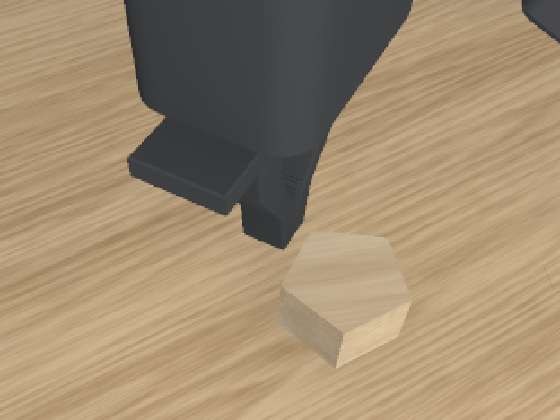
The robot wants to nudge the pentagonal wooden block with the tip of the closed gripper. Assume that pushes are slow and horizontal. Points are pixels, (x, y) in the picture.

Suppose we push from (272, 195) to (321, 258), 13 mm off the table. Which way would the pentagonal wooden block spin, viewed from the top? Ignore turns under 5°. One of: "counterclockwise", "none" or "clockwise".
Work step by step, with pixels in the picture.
In the picture, it goes mostly down.
The center of mass is at (342, 295). Projected to the push's height, it's at (344, 289).
The push's line passes through the center of mass.
Pushing down, through the center of mass, slides it with almost no turn.
Answer: none
